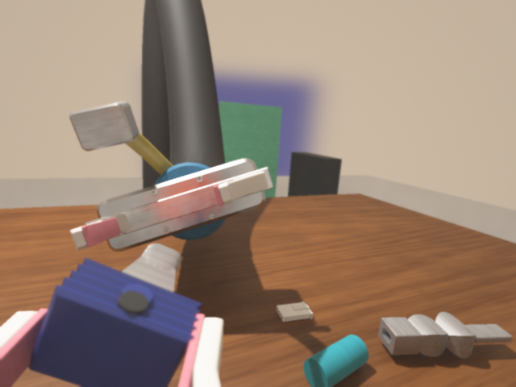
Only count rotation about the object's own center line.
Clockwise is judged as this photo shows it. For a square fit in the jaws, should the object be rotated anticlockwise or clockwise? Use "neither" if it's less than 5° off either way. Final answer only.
anticlockwise
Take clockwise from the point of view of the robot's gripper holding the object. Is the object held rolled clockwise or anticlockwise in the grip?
clockwise
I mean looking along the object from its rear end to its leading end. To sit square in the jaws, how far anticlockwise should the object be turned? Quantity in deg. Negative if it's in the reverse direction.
23
